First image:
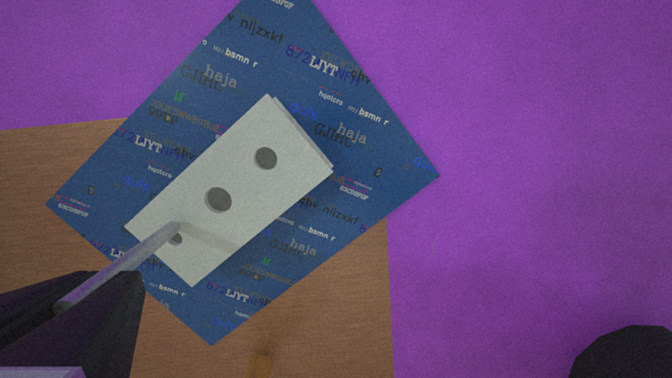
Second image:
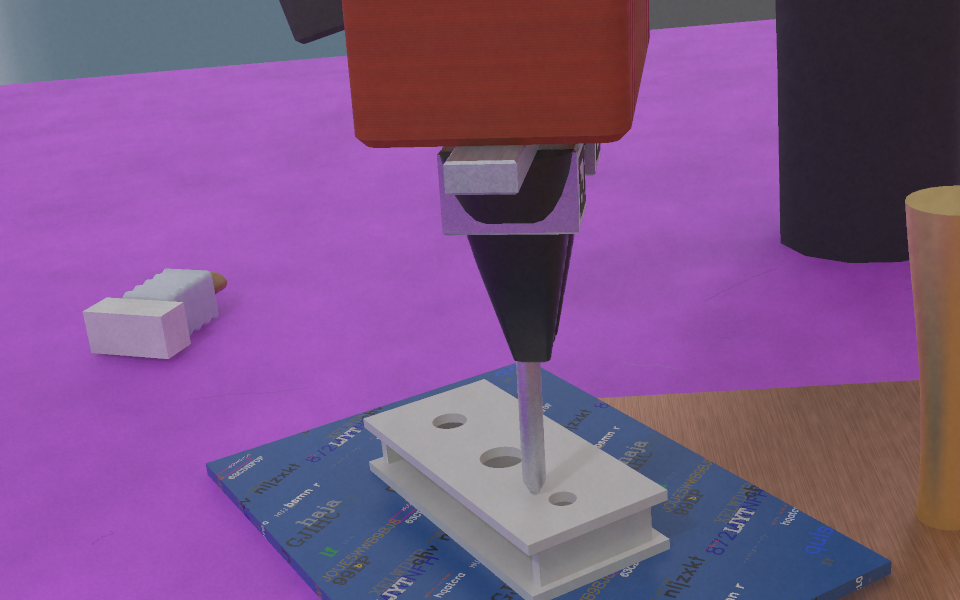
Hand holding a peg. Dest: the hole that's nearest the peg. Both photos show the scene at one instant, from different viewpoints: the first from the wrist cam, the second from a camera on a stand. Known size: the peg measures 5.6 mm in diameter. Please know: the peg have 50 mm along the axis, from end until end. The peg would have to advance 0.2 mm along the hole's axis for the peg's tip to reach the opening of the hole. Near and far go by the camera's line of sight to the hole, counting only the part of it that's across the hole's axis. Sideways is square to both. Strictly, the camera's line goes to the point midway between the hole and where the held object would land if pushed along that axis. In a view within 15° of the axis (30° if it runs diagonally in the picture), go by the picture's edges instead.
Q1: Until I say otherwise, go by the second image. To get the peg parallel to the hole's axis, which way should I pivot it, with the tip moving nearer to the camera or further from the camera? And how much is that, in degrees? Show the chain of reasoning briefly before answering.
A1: Tip at [534, 492]
30 mm back along its center line: [528, 373]
If it were straight, that would be at [524, 376]
The difference has a component of 2.9 px further from the camera
At about 1.79 px/mm, that's 2.9 / 1.79 = 1.6 mm
Its back end leans asin(1.6 / 30) = 3° that way, so its tip points nearer to the camera
Answer: further, 3°
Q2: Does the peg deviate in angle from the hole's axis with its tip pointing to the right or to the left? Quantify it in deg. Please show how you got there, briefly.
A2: Tip at [534, 492]
30 mm back along its center line: [528, 373]
If it were straight, that would be at [524, 376]
The difference has a component of 4.2 px to the right
At about 4.4 px/mm, that's 4.2 / 4.4 = 1.0 mm
Its back end leans asin(1.0 / 30) = 2° that way, so its tip points to the left
Answer: left, 2°
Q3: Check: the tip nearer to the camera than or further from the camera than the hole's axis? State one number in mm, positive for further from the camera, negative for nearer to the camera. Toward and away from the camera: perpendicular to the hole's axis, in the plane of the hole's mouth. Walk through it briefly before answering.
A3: The second image: tip at [534, 492], hole at [562, 498]
The first image: tip at [177, 224], hole at [174, 238]
Let g be the gap along the axis, d the offset away from the second image's camera, and s the offset to the right in the second image
s ≈ -6.3 mm
In the second image it looks 1.9 mm out along the axis: 0.87 g + 0.49 d + 0.01 s = 1.9
In the first image it looks -4.5 mm out along the axis: 0.64 g - 0.68 d + 0.34 s = -4.5
Solving: g = 0.2 mm, d = 3.7 mm
Answer: 3.7
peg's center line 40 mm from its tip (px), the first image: [99, 284]
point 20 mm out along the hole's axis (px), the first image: [140, 263]
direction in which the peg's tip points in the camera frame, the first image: [-0.06, -0.28, 0.96]
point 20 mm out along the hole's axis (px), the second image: [556, 421]
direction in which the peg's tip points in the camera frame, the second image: [0.06, 0.95, 0.30]
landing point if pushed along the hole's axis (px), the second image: [535, 493]
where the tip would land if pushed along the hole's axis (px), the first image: [177, 223]
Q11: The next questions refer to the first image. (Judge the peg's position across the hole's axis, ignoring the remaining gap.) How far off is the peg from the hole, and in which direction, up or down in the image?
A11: 4.2 mm up
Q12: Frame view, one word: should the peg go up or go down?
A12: down
